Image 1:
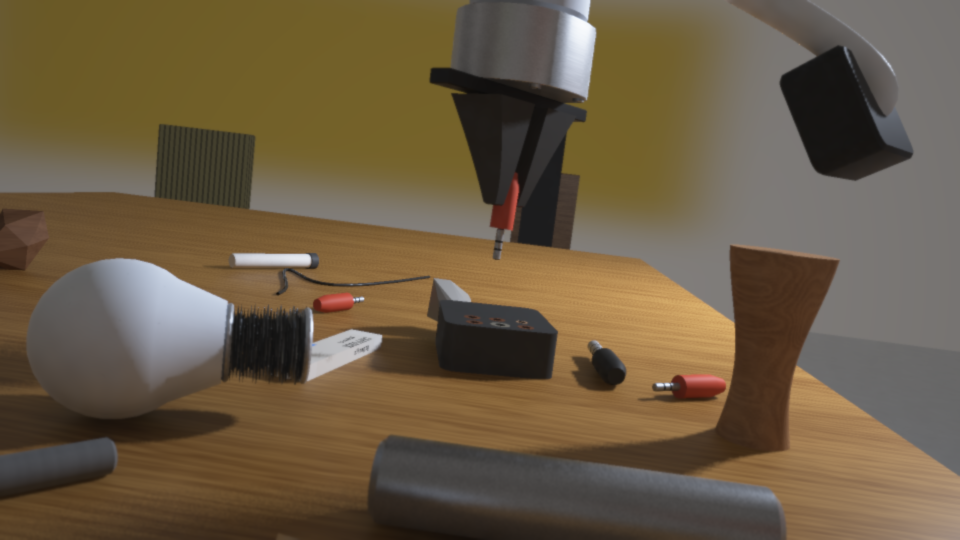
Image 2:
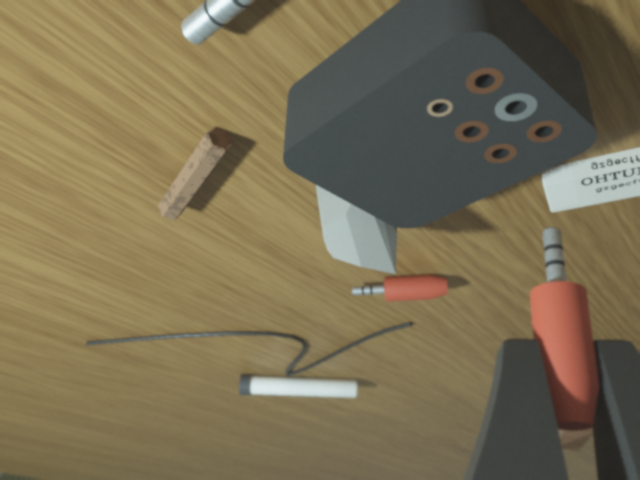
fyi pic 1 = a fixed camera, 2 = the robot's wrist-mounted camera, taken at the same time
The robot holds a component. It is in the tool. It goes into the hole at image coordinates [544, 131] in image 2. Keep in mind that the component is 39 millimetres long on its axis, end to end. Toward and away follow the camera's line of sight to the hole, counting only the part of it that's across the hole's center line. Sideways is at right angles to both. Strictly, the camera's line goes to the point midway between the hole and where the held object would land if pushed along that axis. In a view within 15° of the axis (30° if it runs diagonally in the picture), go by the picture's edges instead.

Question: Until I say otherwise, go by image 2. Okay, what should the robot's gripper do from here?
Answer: Tilt the component's back end 3 deg right, pivoting on its tip. Shift the component 1.9 mm right and 5.8 mm away from the camera. Then push it straight in.
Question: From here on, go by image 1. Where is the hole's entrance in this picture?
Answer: (474, 322)
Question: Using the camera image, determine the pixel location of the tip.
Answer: (496, 259)
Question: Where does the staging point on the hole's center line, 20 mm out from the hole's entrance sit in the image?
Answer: (479, 278)
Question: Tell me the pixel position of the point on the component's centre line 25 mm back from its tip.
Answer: (504, 204)
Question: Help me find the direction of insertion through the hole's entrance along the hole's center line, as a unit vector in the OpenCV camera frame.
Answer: [-0.12, 0.99, 0.12]
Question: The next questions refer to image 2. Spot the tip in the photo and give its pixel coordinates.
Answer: (551, 229)
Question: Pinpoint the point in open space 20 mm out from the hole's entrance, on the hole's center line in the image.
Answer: (557, 204)
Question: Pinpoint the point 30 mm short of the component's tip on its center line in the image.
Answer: (566, 374)
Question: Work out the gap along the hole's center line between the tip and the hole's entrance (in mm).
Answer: 29.3 mm
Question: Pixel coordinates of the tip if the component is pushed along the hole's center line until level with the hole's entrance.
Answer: (532, 118)
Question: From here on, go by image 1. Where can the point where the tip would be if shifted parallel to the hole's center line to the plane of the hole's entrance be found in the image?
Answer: (488, 323)
